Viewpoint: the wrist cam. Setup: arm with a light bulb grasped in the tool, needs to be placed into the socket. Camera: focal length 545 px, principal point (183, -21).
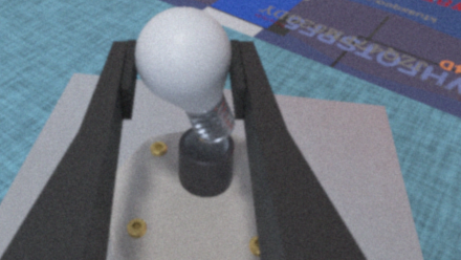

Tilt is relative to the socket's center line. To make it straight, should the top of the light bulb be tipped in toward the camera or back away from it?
It should be tipped 2.6 degrees back away from the camera.

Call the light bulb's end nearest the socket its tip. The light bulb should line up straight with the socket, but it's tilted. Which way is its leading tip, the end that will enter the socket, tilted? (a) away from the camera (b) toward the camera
a

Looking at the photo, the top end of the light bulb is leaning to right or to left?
left

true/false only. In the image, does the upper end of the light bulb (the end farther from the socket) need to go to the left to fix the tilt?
false

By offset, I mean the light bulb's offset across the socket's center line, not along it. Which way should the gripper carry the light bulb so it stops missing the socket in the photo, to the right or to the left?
It should carry it to the left.
